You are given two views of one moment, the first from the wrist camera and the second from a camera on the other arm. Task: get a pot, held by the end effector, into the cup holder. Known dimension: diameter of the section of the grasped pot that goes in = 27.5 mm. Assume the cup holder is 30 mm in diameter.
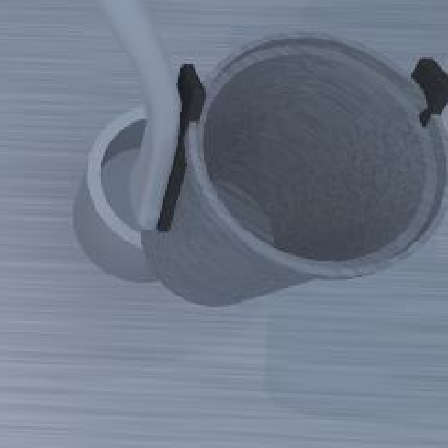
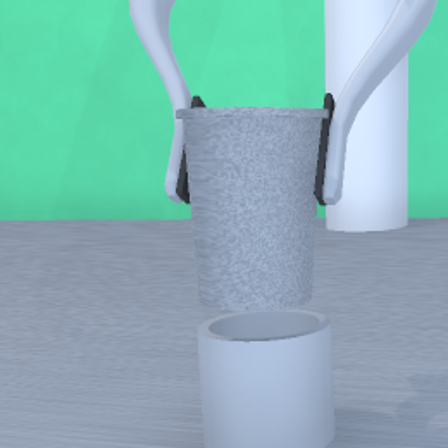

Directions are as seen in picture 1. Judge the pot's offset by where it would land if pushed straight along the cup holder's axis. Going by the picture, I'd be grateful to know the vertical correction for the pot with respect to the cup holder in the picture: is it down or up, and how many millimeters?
Up, 17.7 mm
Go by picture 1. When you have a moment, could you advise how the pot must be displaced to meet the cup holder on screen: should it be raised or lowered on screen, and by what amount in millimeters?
Raised, 17.7 mm
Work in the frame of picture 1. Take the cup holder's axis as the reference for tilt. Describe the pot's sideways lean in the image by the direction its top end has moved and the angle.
Right, 2°
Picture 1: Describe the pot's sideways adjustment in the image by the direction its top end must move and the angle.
Left, 2°
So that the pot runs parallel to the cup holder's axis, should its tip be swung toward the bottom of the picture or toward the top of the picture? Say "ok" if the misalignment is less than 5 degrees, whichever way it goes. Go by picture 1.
ok
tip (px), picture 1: (208,239)
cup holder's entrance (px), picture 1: (166,176)
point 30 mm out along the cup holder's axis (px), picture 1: (206,117)
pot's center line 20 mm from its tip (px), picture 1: (247,207)
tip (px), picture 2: (255,298)
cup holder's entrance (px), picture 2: (264,323)
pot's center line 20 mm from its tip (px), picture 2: (254,217)
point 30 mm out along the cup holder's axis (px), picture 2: (259,213)
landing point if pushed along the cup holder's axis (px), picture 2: (257,341)
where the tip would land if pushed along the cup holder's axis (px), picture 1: (194,252)
